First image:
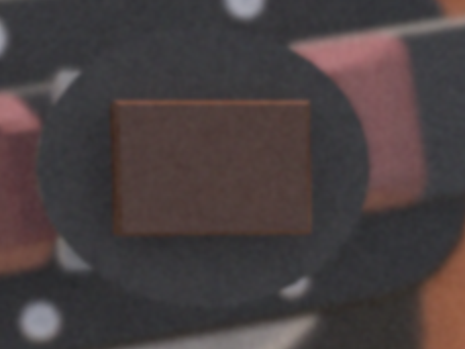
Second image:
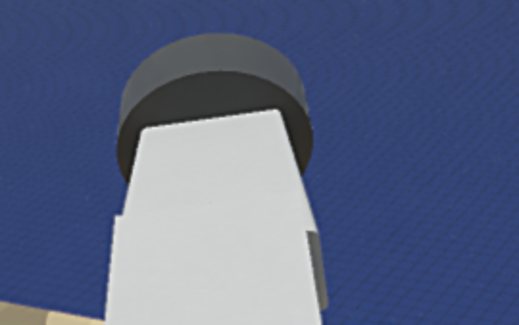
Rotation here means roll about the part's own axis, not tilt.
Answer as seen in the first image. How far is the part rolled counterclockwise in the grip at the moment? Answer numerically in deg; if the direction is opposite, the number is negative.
-9
